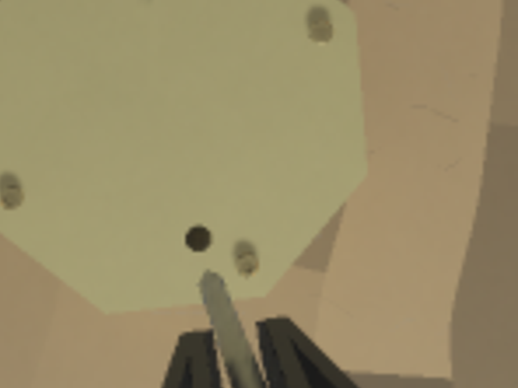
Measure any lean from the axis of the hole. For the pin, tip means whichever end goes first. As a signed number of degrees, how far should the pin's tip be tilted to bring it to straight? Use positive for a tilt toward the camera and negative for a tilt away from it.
-3°
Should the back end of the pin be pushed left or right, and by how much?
Left, 4°
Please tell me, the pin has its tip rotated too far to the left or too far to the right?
Too far to the left.
